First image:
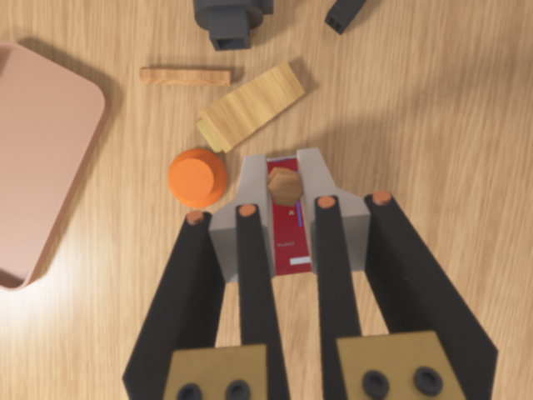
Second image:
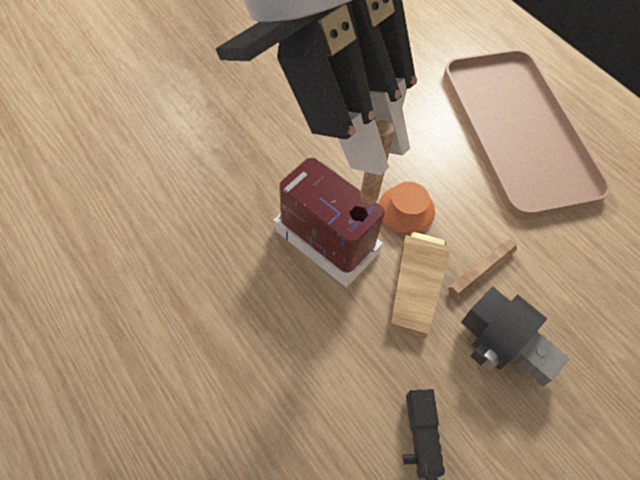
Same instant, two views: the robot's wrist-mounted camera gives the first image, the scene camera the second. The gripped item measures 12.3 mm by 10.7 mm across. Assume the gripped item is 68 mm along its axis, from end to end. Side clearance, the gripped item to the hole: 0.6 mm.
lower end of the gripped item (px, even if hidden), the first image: (279, 177)
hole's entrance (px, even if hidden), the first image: (280, 182)
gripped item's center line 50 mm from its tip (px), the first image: (283, 185)
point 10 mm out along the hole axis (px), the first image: (281, 183)
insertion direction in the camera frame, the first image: [0.01, -0.12, 0.99]
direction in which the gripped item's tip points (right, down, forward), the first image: [0.01, -0.12, 0.99]
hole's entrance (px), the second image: (358, 213)
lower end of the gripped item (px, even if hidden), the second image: (368, 197)
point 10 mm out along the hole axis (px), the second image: (360, 205)
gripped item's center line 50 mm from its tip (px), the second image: (379, 148)
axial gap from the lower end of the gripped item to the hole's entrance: 23.5 mm
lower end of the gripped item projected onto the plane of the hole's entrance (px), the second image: (364, 216)
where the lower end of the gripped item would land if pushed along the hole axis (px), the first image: (278, 175)
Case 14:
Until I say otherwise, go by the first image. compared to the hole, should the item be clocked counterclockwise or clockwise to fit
counterclockwise
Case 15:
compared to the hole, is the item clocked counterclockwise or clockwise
clockwise
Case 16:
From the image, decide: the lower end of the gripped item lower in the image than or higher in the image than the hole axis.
higher
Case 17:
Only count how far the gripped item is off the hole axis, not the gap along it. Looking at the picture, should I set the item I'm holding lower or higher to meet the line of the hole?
lower
